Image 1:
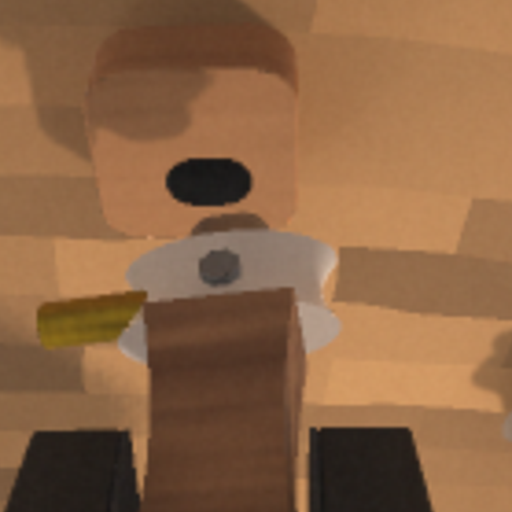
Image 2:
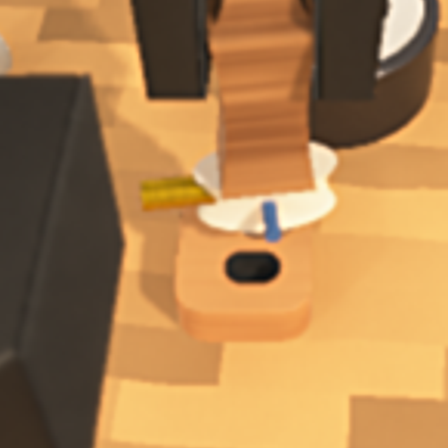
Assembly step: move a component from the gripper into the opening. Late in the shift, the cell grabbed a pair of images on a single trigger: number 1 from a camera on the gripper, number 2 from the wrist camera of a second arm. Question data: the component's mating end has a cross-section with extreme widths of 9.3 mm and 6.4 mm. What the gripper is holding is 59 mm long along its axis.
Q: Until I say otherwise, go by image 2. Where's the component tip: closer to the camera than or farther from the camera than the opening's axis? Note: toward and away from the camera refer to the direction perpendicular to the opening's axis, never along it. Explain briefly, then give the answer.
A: Image 2: leading end at x=267, y=225, opening at x=252, y=267
Image 1: leading end at x=230, y=233, opening at x=209, y=182
Let g be the gap along the axis, d the offset away from image 2's camera, and s the offset to the right in image 2
s ≈ 3.0 mm
In image 2 it looks 7.0 mm out along the axis: 0.59 g + 0.81 d - 0.01 s = 7.0
In image 1 it looks 5.7 mm out along the axis: 0.64 g - 0.75 d - 0.12 s = 5.7
Solving: g = 10.6 mm, d = 1.0 mm
Answer: farther
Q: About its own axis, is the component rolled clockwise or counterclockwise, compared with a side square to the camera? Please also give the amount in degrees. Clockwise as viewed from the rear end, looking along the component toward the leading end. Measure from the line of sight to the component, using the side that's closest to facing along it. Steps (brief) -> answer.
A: Across its leading end, its midline runs from x=242, y=227 to x=292, y=222
Square to the camera, that would run from x=242, y=226 to x=292, y=224
So it's rolled about 5° counterclockwise
Answer: counterclockwise, 5°
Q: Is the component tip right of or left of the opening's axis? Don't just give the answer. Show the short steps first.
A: Leading end at x=267, y=225, opening at x=252, y=267
Gap along the axis ≈ 10.6 mm
Pushed straight in, it lands at x=268, y=261
Its miss has a component of 16.5 px right
Scale that way ≈ 5.54 px/mm
Offset = 16.5 / 5.54 = 3.0 mm
Answer: right
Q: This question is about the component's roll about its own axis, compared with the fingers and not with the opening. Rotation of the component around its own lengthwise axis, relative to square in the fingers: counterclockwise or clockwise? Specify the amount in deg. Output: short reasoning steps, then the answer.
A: Across its leading end, its midline runs from x=242, y=227 to x=292, y=222
Square in the fingers, that would run from x=242, y=225 to x=292, y=225
So it's rolled about 7° counterclockwise
Answer: counterclockwise, 7°
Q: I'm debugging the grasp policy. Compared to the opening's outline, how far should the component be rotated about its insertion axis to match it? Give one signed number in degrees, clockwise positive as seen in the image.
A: 7°
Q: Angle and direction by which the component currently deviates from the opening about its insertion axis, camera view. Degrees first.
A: 7° counterclockwise
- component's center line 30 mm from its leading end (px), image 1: x=225, y=447
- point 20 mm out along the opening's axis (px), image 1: x=202, y=299
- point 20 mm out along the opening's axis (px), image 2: x=248, y=196
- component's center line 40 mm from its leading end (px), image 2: x=261, y=57
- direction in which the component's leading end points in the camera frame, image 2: [-0.02, 0.60, 0.80]
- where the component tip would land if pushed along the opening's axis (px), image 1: x=232, y=174
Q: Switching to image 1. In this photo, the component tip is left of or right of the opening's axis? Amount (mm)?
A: right, 2.8 mm
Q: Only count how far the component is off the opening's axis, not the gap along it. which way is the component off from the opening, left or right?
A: right
